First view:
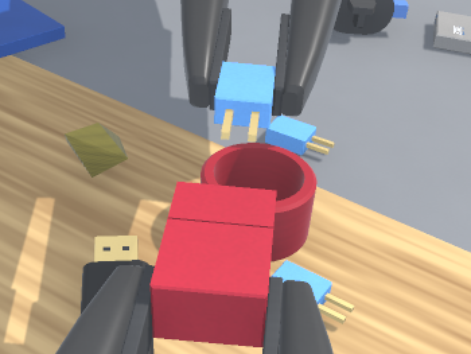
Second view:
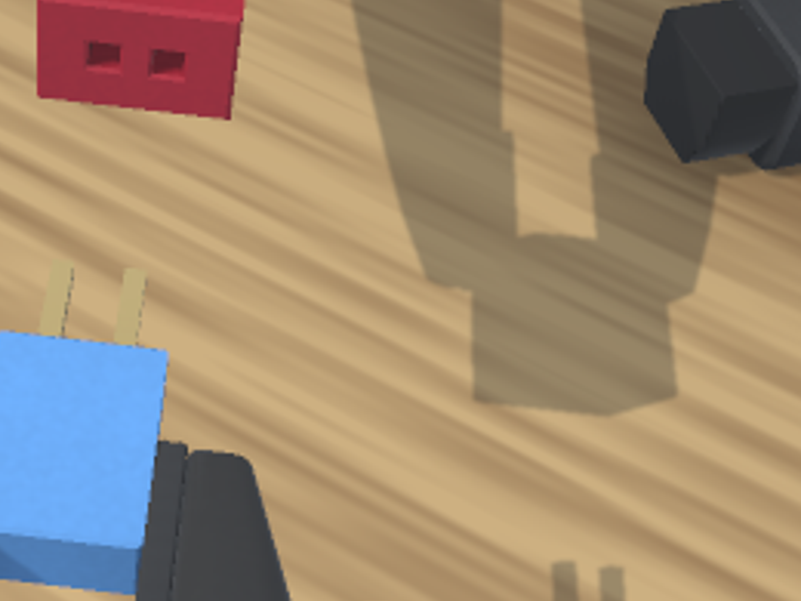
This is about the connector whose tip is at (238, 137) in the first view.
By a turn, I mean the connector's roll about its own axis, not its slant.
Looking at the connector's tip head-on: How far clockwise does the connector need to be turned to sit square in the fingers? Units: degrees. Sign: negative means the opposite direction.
0
